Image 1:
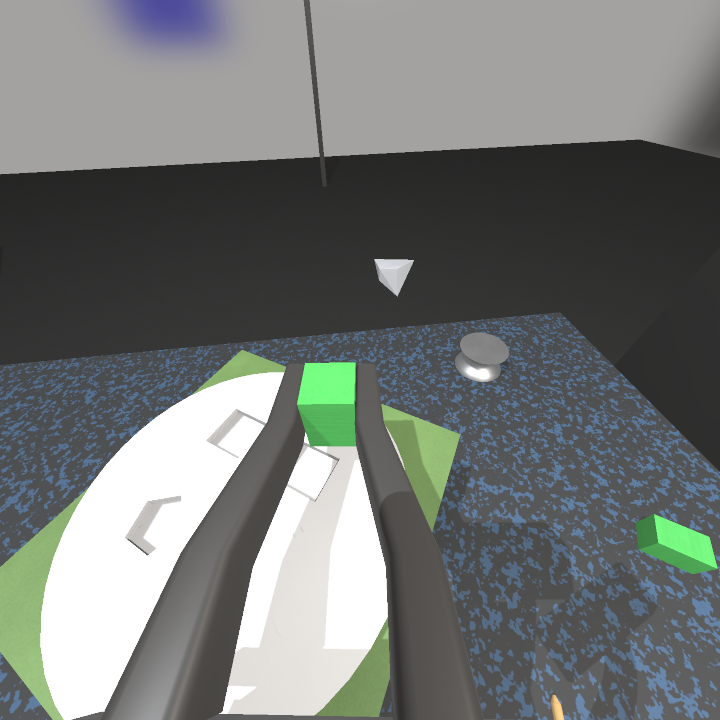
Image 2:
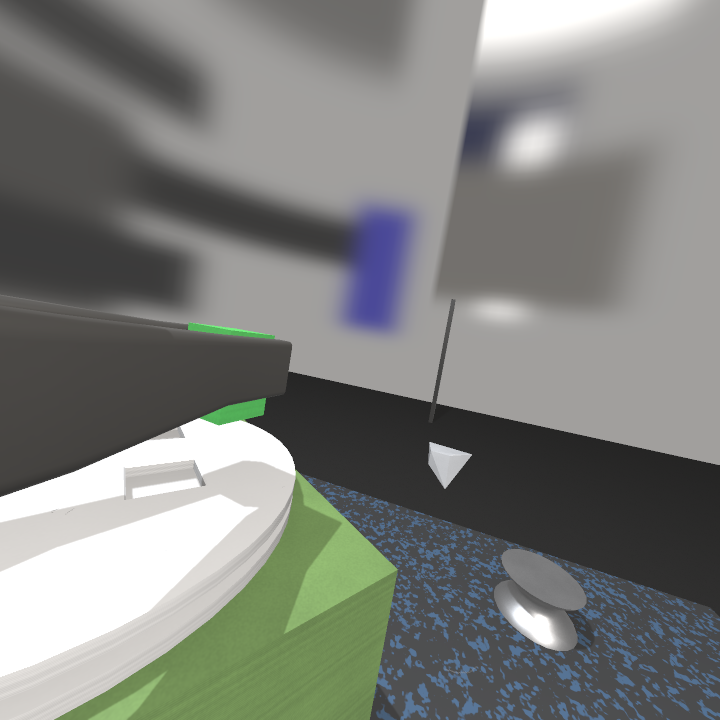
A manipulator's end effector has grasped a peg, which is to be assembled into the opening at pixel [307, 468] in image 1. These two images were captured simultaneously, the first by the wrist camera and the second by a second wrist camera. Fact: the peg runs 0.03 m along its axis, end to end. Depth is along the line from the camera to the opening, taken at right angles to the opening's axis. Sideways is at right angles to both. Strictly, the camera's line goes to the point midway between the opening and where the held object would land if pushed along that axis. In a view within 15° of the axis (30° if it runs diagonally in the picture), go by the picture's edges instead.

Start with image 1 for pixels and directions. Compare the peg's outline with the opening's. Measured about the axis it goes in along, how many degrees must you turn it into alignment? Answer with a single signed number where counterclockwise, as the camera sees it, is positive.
-26 degrees
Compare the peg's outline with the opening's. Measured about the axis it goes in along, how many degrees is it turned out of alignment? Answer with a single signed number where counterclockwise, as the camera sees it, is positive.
+26 degrees
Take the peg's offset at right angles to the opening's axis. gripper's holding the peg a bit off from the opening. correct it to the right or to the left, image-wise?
to the left
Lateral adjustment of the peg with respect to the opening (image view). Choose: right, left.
Left
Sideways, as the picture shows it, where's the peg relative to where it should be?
Too far right
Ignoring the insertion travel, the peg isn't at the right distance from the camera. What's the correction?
Bring it closer to the camera.
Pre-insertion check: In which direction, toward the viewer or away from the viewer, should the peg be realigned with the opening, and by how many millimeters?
Toward the viewer, 3 mm
